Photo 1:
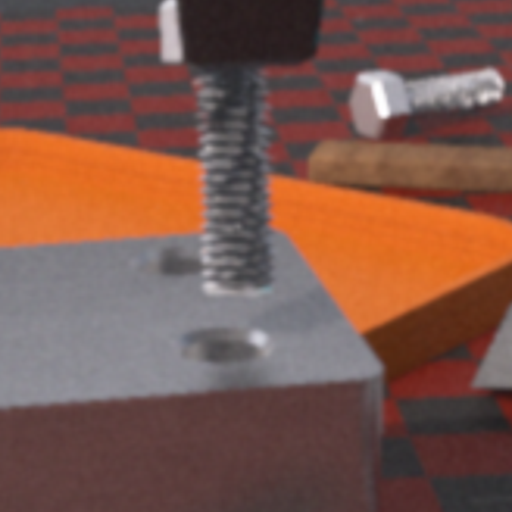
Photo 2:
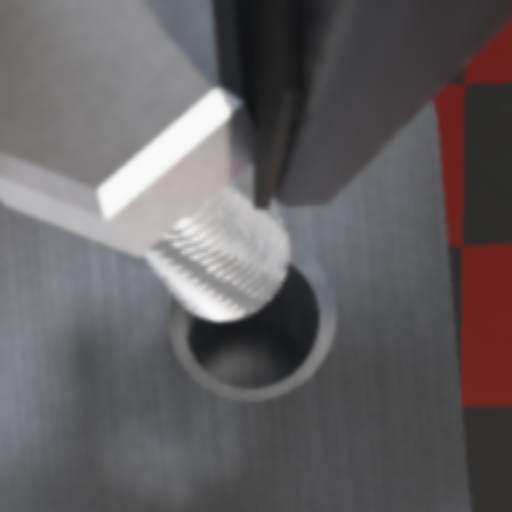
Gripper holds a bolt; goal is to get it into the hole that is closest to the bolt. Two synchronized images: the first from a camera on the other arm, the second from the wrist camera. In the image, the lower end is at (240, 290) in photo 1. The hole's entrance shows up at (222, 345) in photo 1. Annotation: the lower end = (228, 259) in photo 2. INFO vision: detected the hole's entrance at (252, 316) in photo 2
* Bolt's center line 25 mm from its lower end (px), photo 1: (232, 101)
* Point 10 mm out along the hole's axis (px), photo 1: (221, 273)
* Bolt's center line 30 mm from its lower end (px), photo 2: (129, 106)
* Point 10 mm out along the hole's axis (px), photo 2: (253, 280)
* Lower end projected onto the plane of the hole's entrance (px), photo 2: (229, 285)
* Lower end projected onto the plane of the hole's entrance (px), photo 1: (241, 339)
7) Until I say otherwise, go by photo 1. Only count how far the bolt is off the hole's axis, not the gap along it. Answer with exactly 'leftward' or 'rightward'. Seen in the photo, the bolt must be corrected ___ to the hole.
leftward
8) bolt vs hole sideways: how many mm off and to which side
2.4 mm, right
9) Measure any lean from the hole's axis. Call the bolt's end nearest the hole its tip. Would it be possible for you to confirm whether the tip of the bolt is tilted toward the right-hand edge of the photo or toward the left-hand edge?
It is tilted toward the right-hand edge.
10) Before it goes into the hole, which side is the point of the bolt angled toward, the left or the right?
It's angled toward the right.
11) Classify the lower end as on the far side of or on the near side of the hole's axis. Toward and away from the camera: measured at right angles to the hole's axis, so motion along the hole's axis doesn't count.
Far side
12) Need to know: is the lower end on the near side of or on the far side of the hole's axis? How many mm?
Far side, 2.1 mm
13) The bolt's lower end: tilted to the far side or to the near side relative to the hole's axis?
Near side
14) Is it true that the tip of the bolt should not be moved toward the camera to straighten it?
Yes
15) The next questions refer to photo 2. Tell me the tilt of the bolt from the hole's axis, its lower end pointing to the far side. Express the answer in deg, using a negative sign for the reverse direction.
0.7
